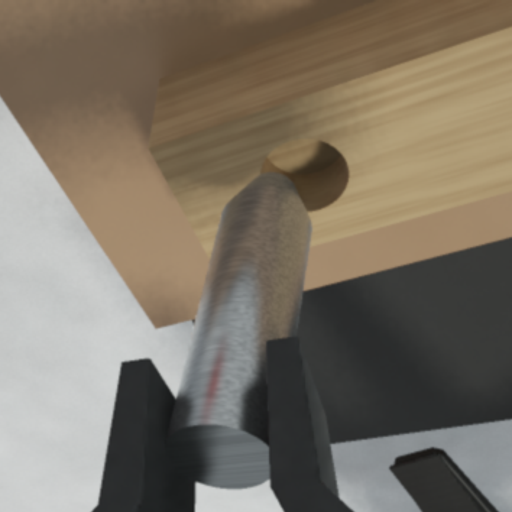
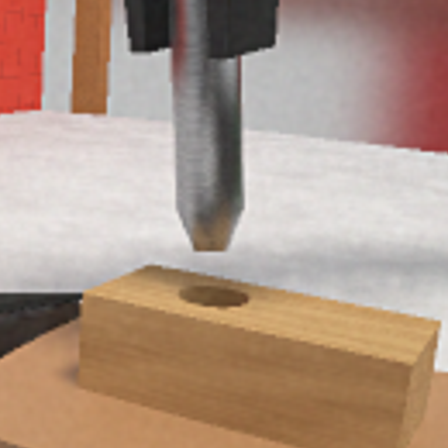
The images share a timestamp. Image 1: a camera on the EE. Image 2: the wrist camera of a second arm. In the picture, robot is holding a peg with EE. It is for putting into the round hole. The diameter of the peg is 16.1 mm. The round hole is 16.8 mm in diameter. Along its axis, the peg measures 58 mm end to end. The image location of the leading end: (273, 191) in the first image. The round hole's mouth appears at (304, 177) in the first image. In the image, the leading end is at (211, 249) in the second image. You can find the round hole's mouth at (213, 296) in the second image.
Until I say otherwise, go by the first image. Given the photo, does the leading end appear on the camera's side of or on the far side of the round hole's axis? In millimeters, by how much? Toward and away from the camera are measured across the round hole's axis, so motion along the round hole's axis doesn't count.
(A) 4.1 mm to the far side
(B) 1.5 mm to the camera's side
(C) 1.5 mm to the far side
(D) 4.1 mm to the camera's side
D

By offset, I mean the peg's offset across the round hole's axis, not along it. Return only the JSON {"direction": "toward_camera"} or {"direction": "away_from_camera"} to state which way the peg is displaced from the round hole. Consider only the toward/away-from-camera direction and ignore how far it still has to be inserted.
{"direction": "toward_camera"}

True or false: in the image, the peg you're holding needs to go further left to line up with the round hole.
False

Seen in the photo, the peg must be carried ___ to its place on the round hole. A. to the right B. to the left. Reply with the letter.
A

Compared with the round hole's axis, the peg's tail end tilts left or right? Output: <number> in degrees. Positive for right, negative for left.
-7

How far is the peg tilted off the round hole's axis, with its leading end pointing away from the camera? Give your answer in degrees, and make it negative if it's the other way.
-1
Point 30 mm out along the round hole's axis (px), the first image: (306, 287)
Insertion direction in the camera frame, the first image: [0.04, -0.79, 0.61]
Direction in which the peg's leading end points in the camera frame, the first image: [0.16, -0.79, 0.59]
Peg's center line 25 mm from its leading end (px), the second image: (208, 141)
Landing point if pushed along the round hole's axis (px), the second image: (208, 287)
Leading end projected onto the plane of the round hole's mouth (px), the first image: (273, 159)
